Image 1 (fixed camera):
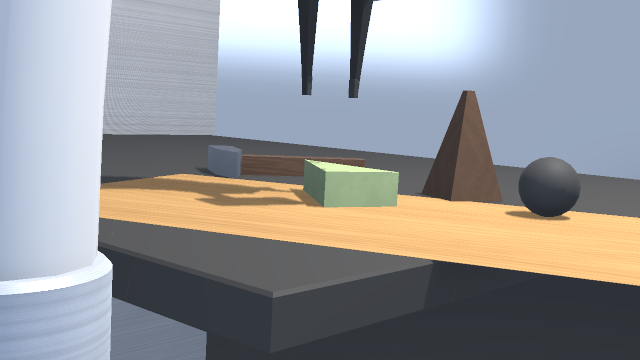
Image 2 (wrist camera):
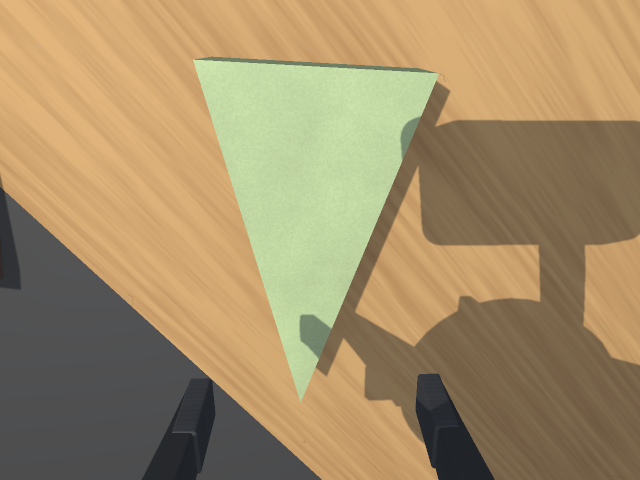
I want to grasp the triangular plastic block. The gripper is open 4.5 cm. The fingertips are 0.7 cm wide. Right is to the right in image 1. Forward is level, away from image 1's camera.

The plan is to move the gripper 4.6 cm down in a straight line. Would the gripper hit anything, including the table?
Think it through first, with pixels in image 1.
Path of the gripper's tip: [330, 96] to [327, 145]
Height above the table: 9.4 cm to 4.8 cm
Nothing is in the way.
Answer: No
